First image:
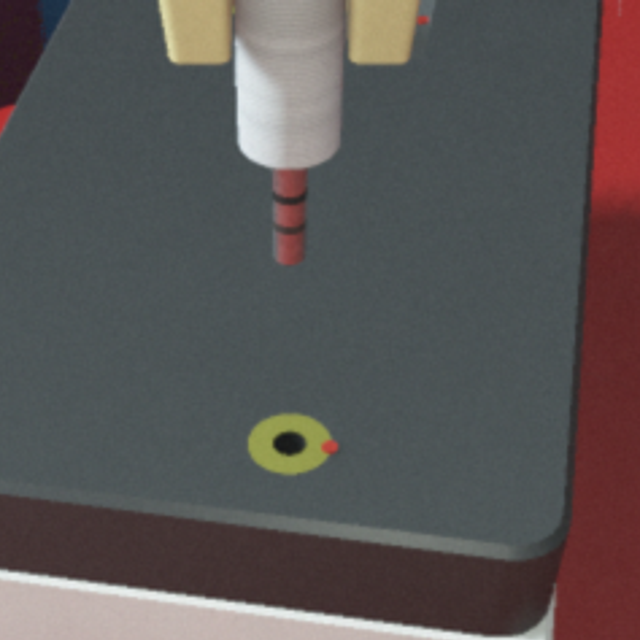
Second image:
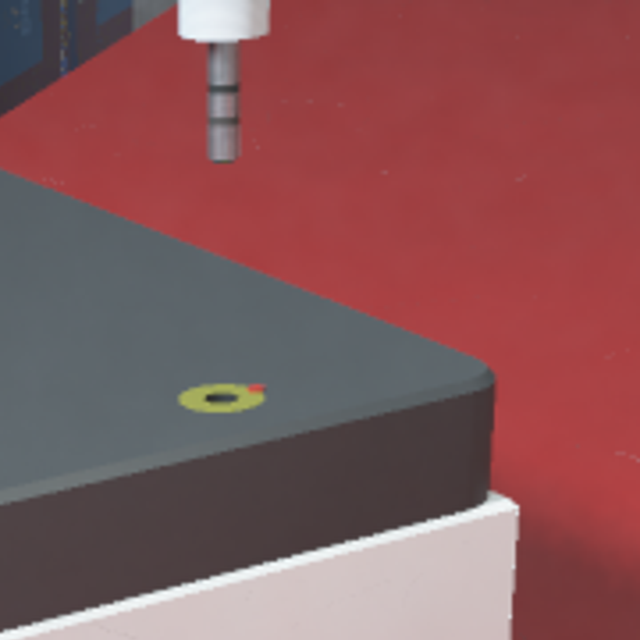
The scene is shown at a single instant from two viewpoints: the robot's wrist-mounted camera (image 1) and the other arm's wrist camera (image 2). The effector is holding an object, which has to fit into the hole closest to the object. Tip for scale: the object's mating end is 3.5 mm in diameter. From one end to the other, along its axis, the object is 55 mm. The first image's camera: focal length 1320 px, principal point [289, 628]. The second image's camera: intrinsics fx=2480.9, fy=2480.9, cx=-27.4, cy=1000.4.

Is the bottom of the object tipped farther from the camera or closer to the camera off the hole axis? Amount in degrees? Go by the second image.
0 deg
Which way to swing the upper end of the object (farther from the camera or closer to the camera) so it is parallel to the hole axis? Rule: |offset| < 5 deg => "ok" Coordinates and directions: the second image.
ok
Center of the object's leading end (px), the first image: [289, 258]
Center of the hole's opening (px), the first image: [289, 443]
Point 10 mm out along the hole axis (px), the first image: [289, 382]
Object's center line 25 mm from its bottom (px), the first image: [289, 30]
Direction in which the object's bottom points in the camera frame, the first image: [0.00, 0.60, 0.80]
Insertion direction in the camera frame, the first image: [0.00, 0.60, 0.80]
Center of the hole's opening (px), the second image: [221, 398]
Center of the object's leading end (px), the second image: [223, 161]
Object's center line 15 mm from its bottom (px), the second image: [224, 22]
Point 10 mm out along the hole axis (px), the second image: [221, 315]
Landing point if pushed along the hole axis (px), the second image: [223, 398]
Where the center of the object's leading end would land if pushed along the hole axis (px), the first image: [290, 445]
